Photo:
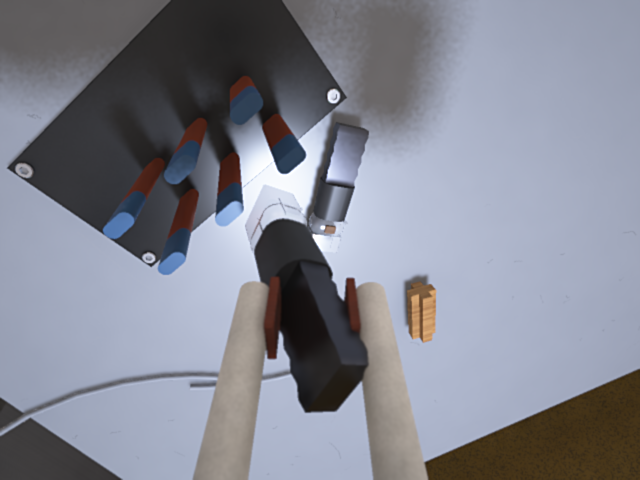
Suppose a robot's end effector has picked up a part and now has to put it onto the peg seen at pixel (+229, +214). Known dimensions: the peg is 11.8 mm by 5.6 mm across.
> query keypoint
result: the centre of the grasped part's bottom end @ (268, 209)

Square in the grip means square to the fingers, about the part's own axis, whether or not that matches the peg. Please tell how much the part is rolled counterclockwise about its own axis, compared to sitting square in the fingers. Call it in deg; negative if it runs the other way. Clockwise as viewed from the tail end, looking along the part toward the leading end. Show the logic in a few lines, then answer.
Across its leading end, its midline runs from (253, 205) to (283, 214)
Square in the fingers, that would run from (252, 212) to (285, 207)
So it's rolled about 28° clockwise
=> -28
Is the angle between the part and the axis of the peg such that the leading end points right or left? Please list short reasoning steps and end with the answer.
Leading end at (268, 209)
50 mm back along its center line: (308, 311)
If it were straight, that would be at (288, 296)
The difference has a component of 19.5 px right
At about 4.11 px/mm, that's 19.5 / 4.11 = 4.7 mm
Its tail end leans asin(4.7 / 50) = 5° that way, so its leading end points left
=> left
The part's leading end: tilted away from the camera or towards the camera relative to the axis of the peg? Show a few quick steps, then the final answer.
Leading end at (268, 209)
50 mm back along its center line: (308, 311)
If it were straight, that would be at (288, 296)
The difference has a component of 19.8 px away from the camera
At about 3.2 px/mm, that's 19.8 / 3.2 = 6.2 mm
Its tail end leans asin(6.2 / 50) = 7° that way, so its leading end points towards the camera
=> towards
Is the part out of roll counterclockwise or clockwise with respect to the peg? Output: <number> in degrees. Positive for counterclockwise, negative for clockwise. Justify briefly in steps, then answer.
Across its leading end, its midline runs from (253, 205) to (283, 214)
Matched to the peg, that would run from (257, 199) to (279, 219)
So it's rolled about 25° counterclockwise
=> 25
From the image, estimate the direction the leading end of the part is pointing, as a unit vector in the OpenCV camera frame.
[-0.31, -0.57, 0.76]
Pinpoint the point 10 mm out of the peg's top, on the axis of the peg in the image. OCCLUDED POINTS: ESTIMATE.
(229, 227)
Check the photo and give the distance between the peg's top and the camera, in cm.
12.7 cm
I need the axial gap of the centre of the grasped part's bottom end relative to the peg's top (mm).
1.5 mm
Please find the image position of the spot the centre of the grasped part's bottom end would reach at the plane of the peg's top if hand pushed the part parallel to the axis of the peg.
(268, 208)
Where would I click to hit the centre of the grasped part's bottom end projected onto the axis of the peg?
(229, 216)
